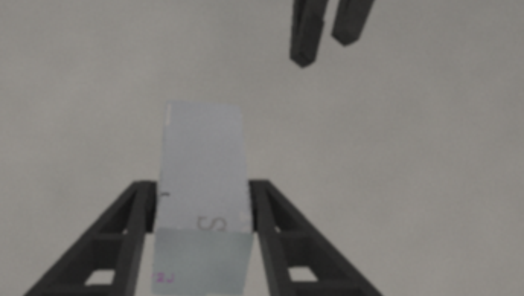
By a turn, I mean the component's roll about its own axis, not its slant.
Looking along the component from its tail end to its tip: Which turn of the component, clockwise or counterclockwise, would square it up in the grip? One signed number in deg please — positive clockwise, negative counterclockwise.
-6
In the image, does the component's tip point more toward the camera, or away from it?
Away
